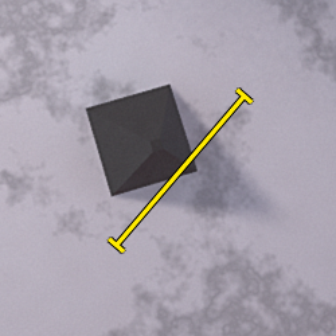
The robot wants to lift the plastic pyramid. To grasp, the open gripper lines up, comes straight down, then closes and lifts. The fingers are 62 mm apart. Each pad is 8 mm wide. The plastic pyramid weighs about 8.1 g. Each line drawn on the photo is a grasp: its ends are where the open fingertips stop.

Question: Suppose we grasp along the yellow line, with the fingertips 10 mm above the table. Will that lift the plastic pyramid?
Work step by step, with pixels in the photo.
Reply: Open fingertips: (116, 245) and (244, 96)
Way in: clear.
The fingers overlap it by 5 mm from their tips.
They meet a corner or a slope.
That's too steep for friction to hold.
Answer: No.
